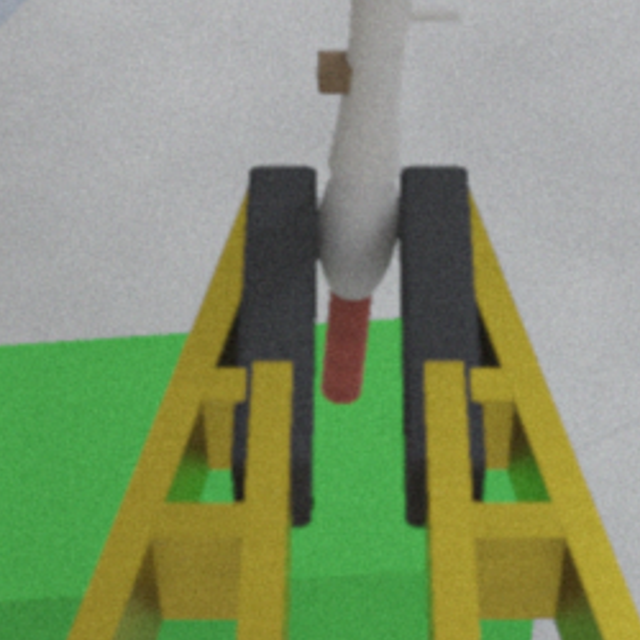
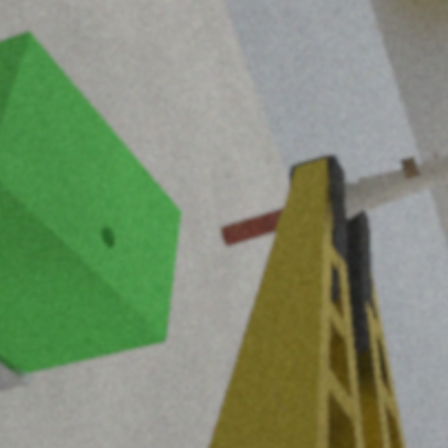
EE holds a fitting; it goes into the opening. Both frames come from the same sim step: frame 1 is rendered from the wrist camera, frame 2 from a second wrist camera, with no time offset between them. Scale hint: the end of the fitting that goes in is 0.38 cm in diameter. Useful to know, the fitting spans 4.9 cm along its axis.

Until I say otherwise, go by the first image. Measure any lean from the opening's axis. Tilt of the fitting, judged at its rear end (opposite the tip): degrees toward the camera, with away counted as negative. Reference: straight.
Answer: -8°

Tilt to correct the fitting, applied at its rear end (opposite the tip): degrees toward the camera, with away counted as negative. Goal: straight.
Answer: 8°

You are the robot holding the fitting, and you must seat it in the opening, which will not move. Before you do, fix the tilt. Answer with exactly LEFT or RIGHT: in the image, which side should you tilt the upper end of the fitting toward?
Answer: LEFT

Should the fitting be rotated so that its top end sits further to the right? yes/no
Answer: no

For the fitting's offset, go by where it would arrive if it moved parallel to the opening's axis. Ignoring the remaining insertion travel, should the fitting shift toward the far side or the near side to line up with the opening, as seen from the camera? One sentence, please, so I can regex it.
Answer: It should shift toward the far side.

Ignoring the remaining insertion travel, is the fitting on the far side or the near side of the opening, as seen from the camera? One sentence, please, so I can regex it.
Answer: It is on the near side.
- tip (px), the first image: (341, 390)
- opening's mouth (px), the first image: (294, 502)
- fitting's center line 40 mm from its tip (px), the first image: (379, 20)
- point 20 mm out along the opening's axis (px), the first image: (288, 378)
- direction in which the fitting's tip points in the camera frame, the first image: [-0.08, 0.80, 0.59]
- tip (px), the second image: (224, 236)
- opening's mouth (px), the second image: (108, 236)
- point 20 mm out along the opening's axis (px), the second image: (206, 210)
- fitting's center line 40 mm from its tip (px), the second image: (441, 171)
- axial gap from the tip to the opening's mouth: 21.4 mm
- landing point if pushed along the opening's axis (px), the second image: (119, 263)
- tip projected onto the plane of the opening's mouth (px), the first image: (342, 524)

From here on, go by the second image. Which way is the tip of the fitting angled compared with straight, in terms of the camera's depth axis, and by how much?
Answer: Toward the camera, 9°

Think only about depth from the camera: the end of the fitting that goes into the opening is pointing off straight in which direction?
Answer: Toward the camera
